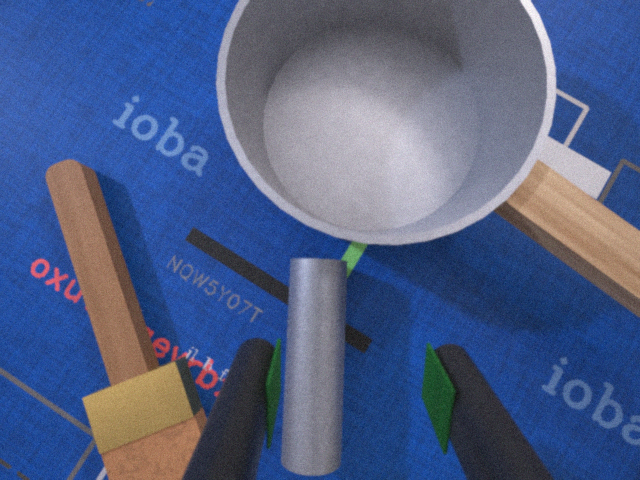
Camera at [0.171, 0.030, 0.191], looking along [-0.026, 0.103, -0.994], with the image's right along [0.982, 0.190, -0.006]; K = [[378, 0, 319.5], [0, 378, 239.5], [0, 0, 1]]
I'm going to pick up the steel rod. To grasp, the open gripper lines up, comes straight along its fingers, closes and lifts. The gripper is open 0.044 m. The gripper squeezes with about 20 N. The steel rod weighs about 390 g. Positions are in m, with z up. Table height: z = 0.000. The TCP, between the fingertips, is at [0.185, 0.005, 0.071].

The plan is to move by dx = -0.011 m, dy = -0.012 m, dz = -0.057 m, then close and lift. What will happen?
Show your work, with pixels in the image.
Open fingertips: [266, 360] and [363, 363]
Their height above the table: 0.015 m
Way in: clear.
The fingers overlap it by 0.016 m from their tips.
Width at the pads: 0.026 m
Once gripped, the pads press on it head-on.
Weight: about 390 g
Center of mass: [315, 357]
The pads can hold that.
Answer: It's held firmly, and lifts cleanly.
